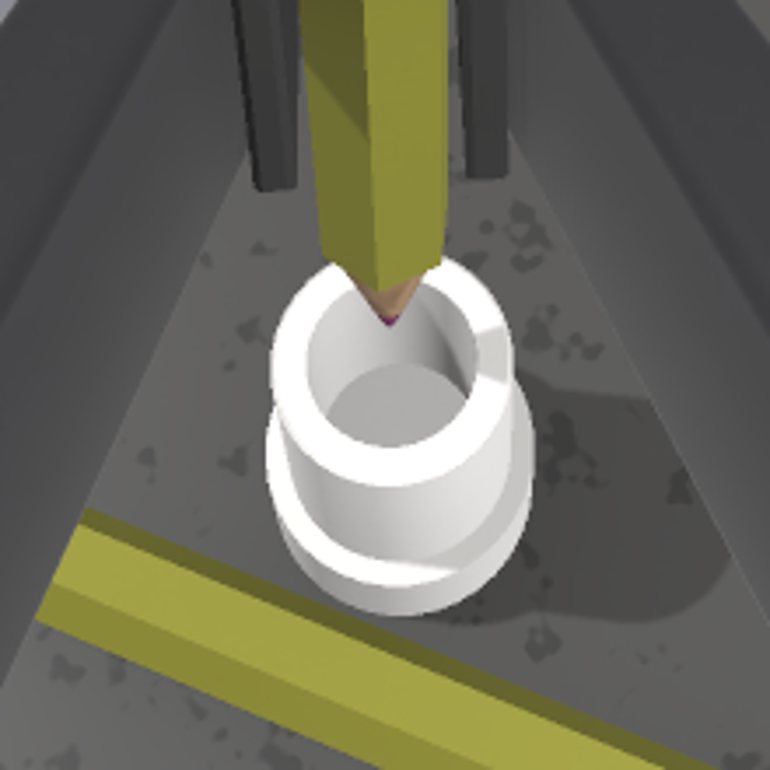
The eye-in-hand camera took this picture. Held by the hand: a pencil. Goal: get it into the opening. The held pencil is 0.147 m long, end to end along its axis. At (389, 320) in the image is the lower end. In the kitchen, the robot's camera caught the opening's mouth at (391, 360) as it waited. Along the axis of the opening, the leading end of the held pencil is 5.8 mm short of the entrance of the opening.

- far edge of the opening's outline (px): (383, 277)
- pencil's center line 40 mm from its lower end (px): (378, 70)
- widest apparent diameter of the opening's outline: 174 px
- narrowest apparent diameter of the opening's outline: 167 px
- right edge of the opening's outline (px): (477, 350)
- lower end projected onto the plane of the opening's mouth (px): (392, 346)

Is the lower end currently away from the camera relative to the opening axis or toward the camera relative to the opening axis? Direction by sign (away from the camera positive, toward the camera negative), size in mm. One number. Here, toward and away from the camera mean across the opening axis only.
+1.1

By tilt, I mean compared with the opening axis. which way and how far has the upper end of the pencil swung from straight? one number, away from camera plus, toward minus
+3°

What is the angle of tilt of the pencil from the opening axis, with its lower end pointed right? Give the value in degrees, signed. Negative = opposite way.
-1
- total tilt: 3°
